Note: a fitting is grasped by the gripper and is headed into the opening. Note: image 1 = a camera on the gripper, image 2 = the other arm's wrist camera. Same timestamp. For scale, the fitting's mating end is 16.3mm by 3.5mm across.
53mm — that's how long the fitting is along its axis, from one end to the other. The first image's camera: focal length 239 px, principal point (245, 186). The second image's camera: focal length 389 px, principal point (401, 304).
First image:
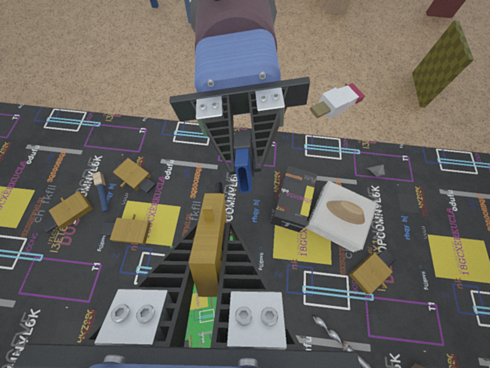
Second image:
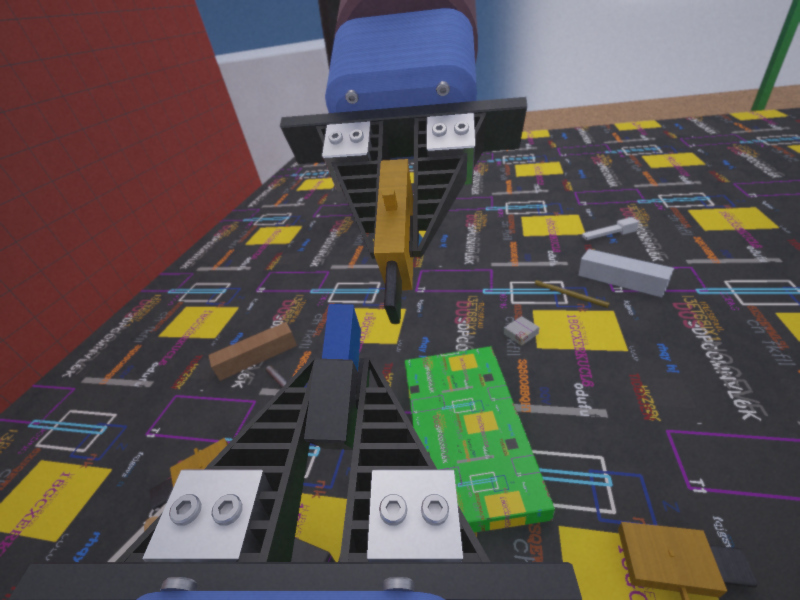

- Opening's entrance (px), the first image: (243, 179)
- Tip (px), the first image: (220, 192)
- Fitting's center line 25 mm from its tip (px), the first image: (214, 227)
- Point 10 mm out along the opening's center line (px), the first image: (242, 191)
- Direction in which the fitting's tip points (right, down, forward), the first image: [0.02, -0.64, 0.77]
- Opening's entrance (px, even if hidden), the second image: (346, 317)
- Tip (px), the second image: (392, 315)
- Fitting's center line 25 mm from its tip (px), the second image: (395, 248)
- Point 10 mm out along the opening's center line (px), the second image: (349, 287)
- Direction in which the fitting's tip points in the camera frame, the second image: [-0.04, 0.91, -0.41]
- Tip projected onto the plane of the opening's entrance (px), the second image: (392, 324)
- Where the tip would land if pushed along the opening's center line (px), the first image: (220, 188)

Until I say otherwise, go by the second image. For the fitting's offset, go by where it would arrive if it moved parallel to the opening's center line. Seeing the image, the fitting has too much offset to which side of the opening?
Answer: The right

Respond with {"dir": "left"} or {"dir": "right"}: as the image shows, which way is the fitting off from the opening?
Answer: {"dir": "right"}

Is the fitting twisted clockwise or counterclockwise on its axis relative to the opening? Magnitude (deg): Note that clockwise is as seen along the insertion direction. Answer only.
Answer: 6° clockwise

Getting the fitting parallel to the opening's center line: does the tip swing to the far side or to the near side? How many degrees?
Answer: 0°

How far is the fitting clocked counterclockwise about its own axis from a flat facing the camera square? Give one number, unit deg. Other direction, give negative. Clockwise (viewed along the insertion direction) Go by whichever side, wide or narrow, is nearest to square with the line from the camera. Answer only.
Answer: -9

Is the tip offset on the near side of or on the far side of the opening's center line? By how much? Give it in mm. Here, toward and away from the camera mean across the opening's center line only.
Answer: 3 mm to the far side

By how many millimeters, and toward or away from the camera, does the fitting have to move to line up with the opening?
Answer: 3 mm toward the camera.
